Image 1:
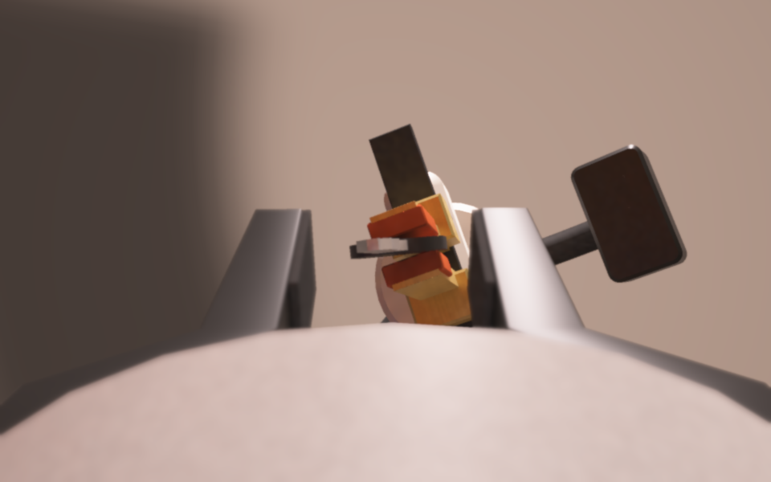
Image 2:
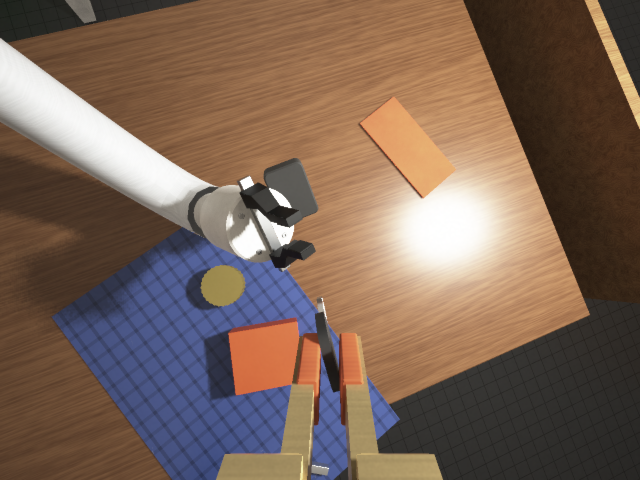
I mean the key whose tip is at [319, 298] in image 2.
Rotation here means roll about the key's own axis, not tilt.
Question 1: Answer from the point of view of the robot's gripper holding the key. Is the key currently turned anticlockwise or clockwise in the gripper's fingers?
anticlockwise
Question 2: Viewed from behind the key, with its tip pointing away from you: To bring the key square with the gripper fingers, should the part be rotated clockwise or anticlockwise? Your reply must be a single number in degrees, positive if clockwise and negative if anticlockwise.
14
